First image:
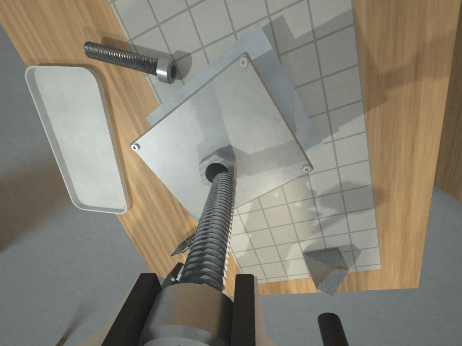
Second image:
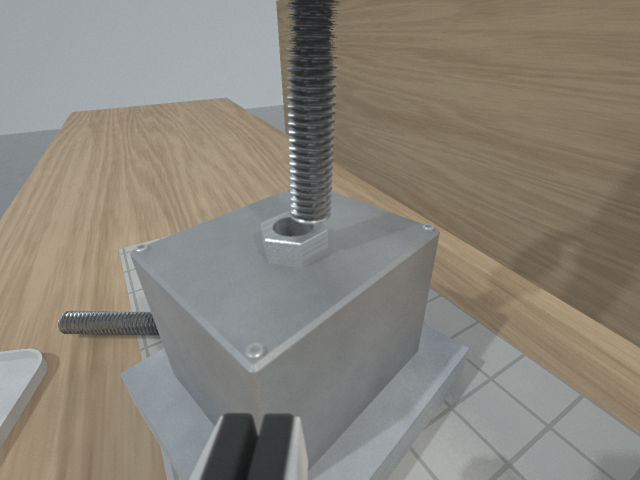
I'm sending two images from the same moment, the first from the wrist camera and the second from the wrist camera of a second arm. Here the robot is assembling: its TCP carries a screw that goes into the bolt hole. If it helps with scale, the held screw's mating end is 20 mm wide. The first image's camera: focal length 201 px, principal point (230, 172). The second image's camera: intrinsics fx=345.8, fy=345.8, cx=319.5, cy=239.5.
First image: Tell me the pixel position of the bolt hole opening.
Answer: (217, 174)

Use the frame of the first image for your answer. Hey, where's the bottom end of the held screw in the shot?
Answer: (225, 182)

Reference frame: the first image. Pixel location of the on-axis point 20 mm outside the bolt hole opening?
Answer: (211, 185)

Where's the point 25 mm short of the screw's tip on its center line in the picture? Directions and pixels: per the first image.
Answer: (221, 199)

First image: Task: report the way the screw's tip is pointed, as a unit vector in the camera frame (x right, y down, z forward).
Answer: [0.08, -0.44, 0.89]

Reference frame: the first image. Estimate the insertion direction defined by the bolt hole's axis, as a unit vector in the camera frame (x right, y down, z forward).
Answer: [0.13, -0.43, 0.89]

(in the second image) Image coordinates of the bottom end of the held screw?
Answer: (310, 215)

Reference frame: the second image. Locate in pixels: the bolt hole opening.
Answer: (293, 226)

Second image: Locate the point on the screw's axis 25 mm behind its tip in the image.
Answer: (310, 164)

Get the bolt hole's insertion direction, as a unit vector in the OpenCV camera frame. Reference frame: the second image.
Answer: [0.02, 0.85, 0.52]

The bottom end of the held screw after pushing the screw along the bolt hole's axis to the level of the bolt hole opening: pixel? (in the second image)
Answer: (310, 228)

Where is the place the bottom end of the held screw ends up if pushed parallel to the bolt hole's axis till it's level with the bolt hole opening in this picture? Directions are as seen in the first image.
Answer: (226, 178)

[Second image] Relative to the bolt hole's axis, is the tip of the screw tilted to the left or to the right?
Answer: left

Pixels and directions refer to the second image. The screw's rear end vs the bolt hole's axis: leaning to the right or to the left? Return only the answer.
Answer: right

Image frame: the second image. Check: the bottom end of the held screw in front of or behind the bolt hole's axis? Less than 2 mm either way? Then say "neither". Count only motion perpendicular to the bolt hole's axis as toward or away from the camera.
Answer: in front

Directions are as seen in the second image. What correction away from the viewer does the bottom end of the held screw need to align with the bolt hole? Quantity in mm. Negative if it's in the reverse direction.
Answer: 3

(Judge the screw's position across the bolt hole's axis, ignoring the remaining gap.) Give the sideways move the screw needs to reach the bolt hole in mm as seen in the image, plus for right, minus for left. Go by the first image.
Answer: -9 mm

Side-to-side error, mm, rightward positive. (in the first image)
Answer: 9 mm

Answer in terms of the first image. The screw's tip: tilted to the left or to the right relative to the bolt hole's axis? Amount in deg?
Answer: 3° left

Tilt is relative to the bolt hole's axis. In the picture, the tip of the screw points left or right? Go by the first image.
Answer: left
